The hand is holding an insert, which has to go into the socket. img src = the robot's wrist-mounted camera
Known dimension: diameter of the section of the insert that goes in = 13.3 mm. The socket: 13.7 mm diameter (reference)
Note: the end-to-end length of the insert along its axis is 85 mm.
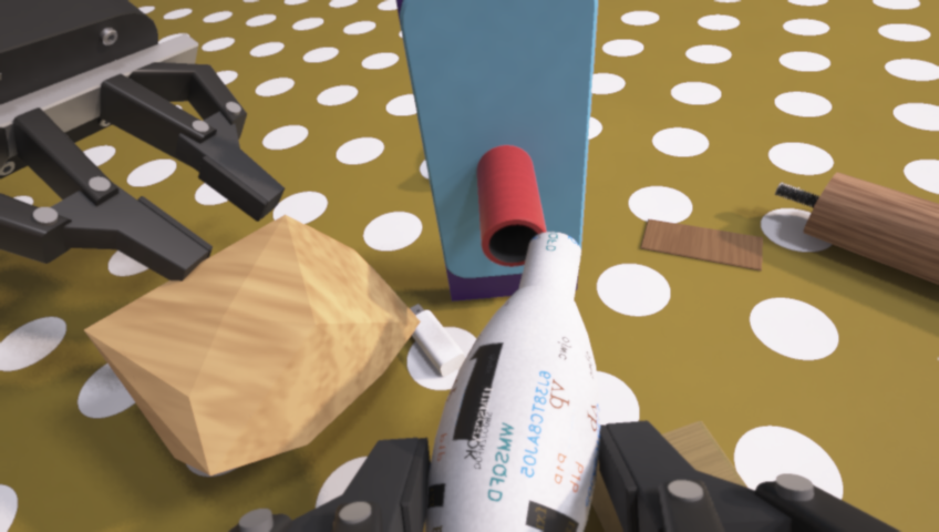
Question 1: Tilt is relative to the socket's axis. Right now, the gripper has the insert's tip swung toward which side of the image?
Right
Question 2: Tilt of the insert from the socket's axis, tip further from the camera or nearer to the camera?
nearer
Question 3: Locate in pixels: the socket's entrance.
[514, 244]
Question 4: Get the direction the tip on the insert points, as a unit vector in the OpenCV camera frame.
[0.24, -0.79, 0.57]
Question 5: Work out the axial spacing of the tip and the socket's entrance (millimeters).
2.6 mm
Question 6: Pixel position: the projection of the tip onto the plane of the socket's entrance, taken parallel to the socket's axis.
[553, 241]
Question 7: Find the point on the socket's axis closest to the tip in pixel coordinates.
[515, 250]
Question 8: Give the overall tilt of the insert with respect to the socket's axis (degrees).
18°
